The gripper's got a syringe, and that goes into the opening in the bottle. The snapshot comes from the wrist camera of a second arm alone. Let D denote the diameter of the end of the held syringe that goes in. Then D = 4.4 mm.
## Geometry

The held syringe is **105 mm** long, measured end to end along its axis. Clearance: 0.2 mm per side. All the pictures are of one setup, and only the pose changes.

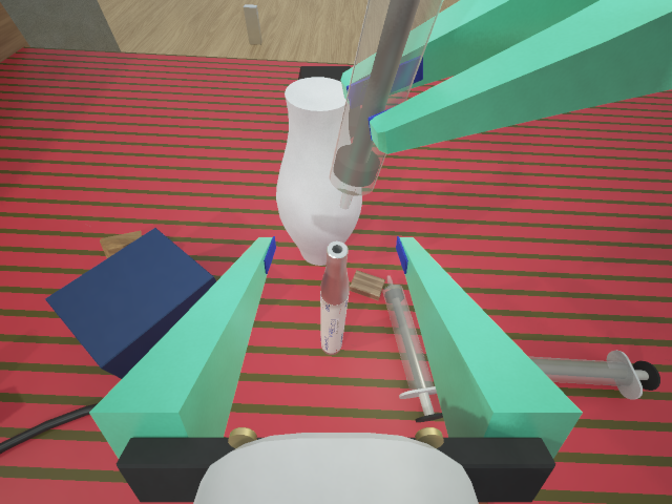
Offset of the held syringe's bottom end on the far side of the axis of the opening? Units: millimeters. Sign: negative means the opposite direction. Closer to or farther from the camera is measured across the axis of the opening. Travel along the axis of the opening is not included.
0.7
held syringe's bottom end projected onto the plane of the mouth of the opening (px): (341, 248)
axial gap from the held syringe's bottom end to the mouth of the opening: 26.0 mm

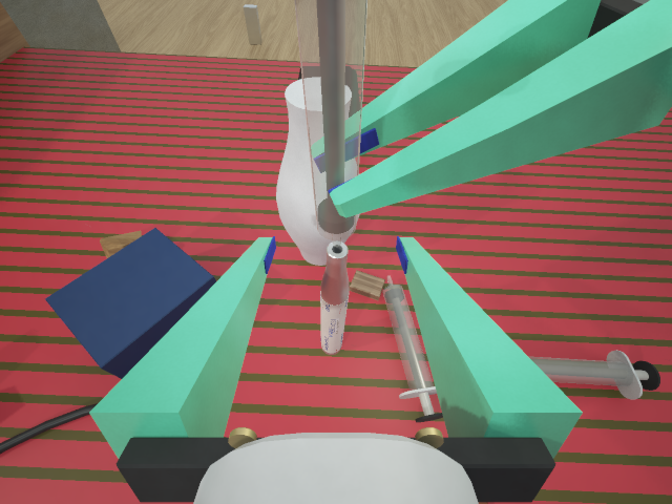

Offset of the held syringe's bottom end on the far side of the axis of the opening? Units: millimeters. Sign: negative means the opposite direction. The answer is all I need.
1.5
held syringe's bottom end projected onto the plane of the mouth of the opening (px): (336, 246)
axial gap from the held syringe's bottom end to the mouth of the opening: 1.7 mm

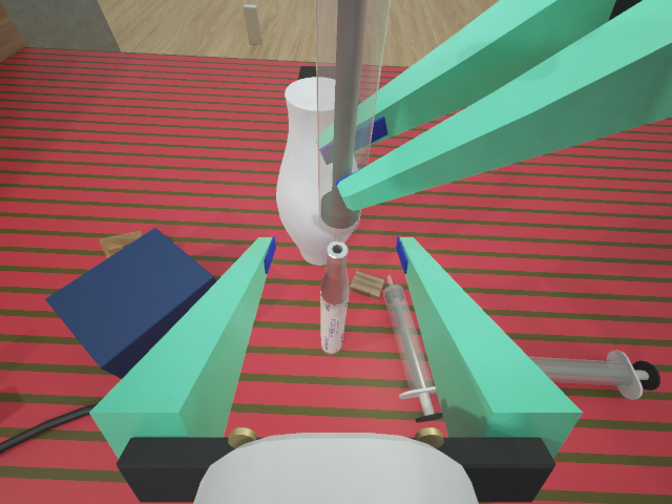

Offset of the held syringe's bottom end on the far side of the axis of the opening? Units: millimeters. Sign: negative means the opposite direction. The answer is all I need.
0.0
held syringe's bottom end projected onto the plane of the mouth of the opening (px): (337, 249)
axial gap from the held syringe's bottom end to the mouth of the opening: 6.8 mm

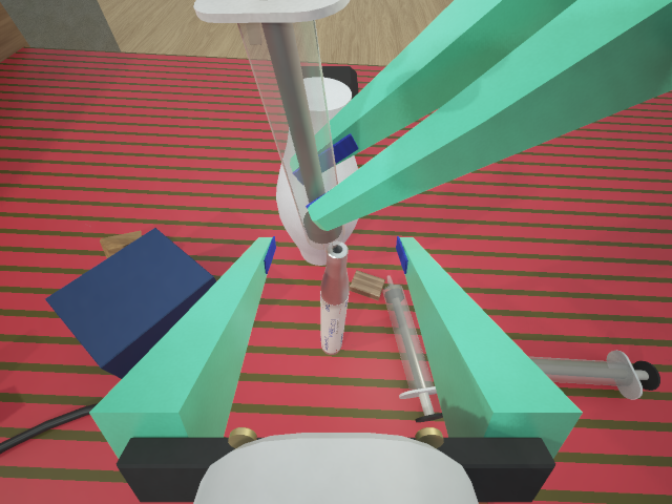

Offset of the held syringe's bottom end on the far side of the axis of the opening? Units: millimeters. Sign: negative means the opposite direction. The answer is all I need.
-1.2
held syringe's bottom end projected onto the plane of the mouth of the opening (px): (329, 250)
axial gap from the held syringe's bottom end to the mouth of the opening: 0.4 mm

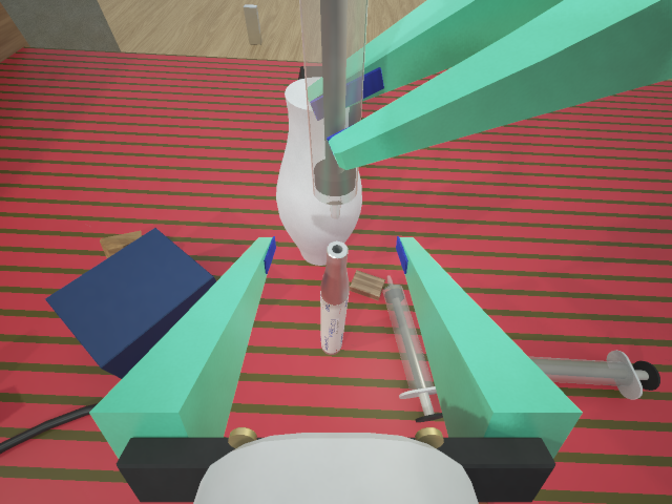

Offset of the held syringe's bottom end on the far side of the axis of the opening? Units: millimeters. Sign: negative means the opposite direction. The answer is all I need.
1.5
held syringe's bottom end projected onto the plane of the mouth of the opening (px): (333, 246)
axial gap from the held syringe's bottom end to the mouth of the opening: 19.4 mm

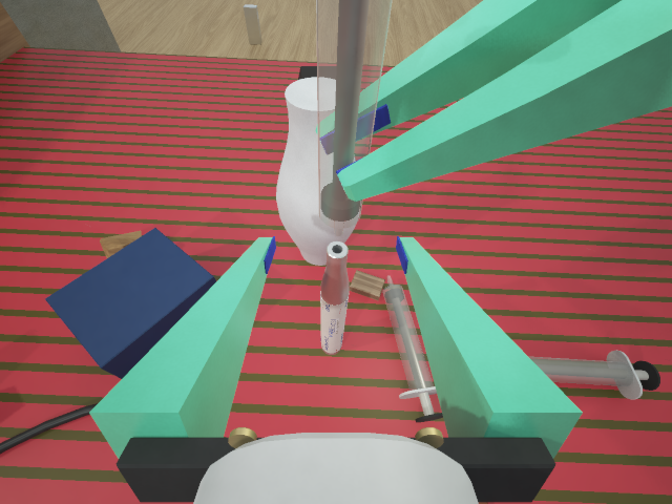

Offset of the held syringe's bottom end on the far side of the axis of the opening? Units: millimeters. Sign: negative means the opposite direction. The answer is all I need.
-0.1
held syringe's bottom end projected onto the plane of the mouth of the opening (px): (337, 249)
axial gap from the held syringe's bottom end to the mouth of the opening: 11.1 mm
